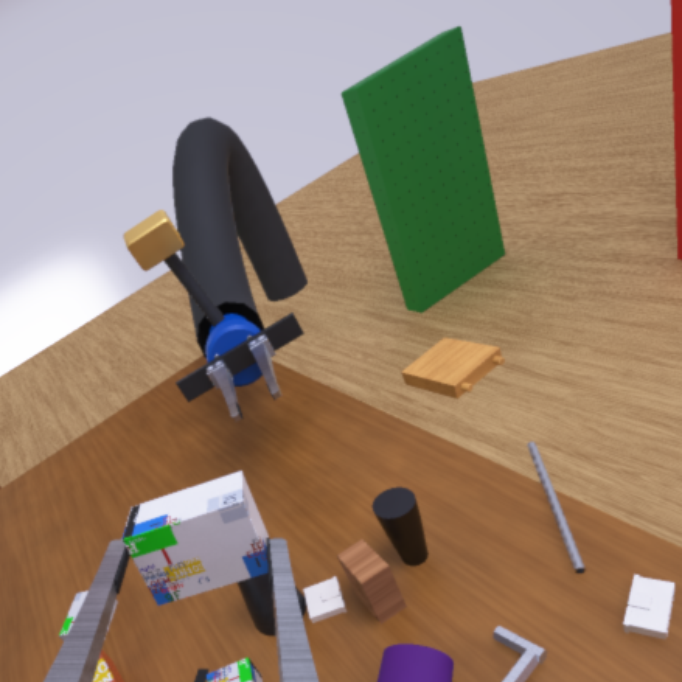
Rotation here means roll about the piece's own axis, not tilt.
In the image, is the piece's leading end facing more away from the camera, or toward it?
Away

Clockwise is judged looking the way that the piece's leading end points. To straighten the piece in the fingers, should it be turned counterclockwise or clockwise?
Clockwise

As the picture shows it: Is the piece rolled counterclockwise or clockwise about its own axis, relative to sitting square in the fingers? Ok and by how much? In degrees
20° counterclockwise

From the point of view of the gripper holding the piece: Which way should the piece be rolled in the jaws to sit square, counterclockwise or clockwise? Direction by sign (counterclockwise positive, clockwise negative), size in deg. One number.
-20
